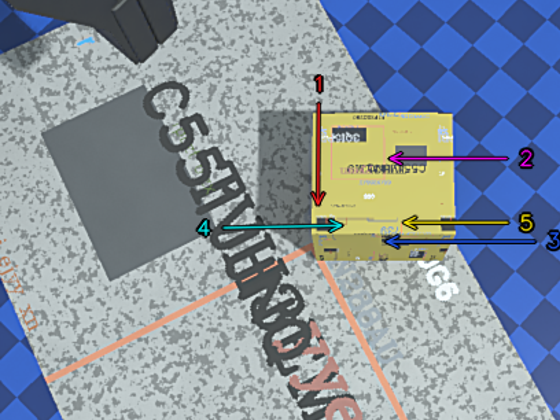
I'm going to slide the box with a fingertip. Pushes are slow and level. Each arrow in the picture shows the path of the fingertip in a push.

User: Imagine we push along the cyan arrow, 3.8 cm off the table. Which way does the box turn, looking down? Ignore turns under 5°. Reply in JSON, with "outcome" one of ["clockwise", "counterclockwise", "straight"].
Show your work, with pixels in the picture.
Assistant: The push goes from (223, 227) to (341, 225).
In the picture, it goes mostly right.
The center of mass is at (380, 190). Projected to the push's height, it's at (381, 186).
The push's line passes below the center of mass.
Pushing right, below the center of mass, turns it counterclockwise.
Answer: {"outcome": "counterclockwise"}
